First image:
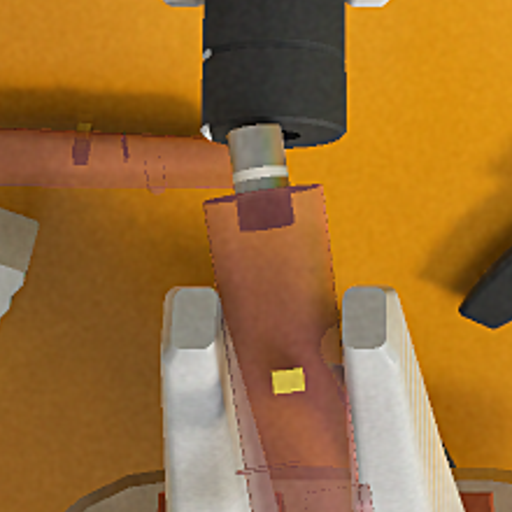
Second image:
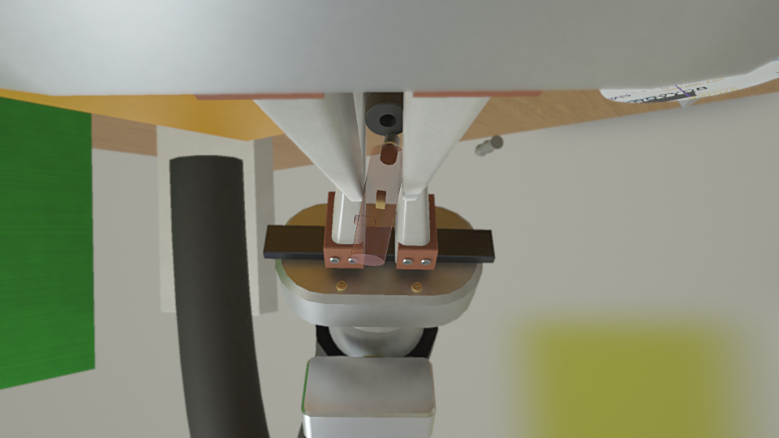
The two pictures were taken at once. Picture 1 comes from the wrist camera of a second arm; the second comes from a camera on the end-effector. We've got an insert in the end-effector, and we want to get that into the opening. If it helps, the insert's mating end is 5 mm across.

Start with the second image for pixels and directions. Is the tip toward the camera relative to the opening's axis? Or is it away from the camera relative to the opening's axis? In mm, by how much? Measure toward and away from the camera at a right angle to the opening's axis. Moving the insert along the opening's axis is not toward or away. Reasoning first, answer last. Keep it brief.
The second image: tip at (392, 139), opening at (387, 120)
The first image: tip at (253, 129), opening at (273, 135)
Let g be the gap along the axis, d the offset away from the second image's camera, and s the offset to the right in the second image
s ≈ 1.3 mm
In the second image it looks 5.6 mm out along the axis: 0.69 g + 0.73 d = 5.6
In the first image it looks -0.5 mm out along the axis: 0.98 g - 0.2 d + 0.01 s = -0.5
Solving: g = 0.9 mm, d = 6.8 mm
So: away, 6.8 mm
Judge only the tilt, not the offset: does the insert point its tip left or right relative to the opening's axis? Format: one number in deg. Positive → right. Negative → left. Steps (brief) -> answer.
Tip at (392, 139)
30 mm back along its center line: (377, 212)
If it were straight, that would be at (392, 216)
The difference has a component of 15.4 px left
At about 3.61 px/mm, that's 15.4 / 3.61 = 4.3 mm
Its tail end leans asin(4.3 / 30) = 8° that way, so its tip points right
So: 8
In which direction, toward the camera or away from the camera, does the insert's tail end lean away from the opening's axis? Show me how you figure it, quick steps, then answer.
If it were straight, the insert would be seen about 45° from end-on
It's seen about 43° from end-on
Its tail end leans 45 - 43 = 2° toward the camera, so its tip points away from the camera
So: toward
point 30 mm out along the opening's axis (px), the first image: (271, 461)
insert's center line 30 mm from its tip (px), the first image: (300, 467)
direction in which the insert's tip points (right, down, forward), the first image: [-0.14, -0.97, 0.22]
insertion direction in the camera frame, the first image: [0.00, -0.96, 0.26]
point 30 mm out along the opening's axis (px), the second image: (387, 198)
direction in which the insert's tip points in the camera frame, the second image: [0.14, -0.76, 0.63]
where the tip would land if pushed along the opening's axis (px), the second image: (392, 137)
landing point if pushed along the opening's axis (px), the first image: (254, 120)
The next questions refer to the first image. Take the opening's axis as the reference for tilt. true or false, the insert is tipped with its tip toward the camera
true
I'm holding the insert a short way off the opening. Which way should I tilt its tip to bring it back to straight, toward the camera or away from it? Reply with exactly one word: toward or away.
away
